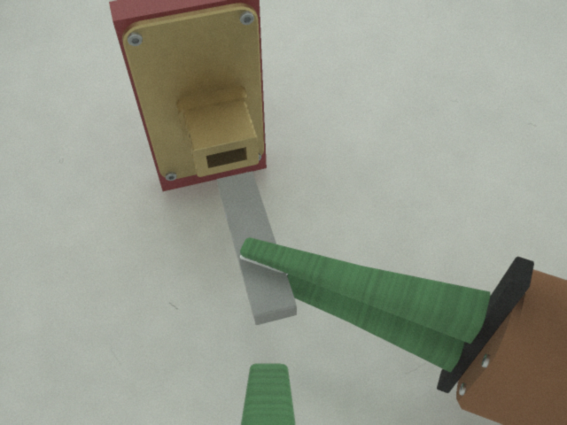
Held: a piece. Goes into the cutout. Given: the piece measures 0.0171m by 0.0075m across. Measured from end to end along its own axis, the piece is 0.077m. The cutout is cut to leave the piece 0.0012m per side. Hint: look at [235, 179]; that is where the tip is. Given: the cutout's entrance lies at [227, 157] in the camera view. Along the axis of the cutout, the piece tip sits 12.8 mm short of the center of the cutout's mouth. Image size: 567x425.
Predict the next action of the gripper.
Tilt the piece's rear end 8 degrees further from the camera, pivoting on its tip. Shift the piece 1 mm nearer to the camera. Then slide it straight in.
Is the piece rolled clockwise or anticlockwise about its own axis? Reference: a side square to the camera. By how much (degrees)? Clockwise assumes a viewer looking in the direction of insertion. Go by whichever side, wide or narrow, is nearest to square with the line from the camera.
Clockwise, 6 degrees
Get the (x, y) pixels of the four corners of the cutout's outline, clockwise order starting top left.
[206, 155], [246, 147], [247, 159], [208, 168]
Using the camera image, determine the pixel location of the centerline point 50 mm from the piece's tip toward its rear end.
[260, 262]
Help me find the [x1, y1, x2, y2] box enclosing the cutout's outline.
[206, 147, 247, 168]
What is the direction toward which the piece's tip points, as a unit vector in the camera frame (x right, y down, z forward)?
[-0.26, -0.73, 0.63]
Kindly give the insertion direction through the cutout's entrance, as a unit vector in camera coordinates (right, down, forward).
[-0.27, -0.81, 0.52]
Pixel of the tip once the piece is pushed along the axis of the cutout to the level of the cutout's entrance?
[229, 158]
